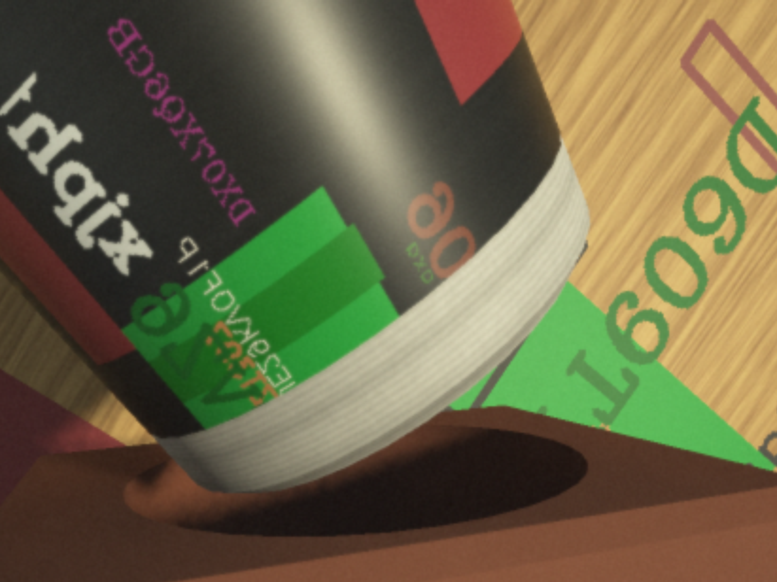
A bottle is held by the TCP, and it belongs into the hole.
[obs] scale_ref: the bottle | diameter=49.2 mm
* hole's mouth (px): [354, 464]
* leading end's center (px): [375, 349]
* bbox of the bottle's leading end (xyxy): [214, 221, 575, 492]
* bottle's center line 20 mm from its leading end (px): [265, 174]
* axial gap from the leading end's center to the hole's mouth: 12.5 mm
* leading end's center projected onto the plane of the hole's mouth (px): [380, 460]
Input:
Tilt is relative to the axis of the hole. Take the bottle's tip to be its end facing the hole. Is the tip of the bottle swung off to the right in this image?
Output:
Yes.
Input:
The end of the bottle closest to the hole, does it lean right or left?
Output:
It leans right.
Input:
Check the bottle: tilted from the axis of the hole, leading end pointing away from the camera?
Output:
yes
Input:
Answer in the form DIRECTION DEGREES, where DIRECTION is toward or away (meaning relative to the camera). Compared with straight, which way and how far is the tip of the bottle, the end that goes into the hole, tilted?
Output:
away 17
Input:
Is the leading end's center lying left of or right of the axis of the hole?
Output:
right
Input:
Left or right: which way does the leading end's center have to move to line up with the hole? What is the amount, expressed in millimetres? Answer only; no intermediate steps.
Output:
3.1 mm left
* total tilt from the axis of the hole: 33 deg
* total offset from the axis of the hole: 3.3 mm
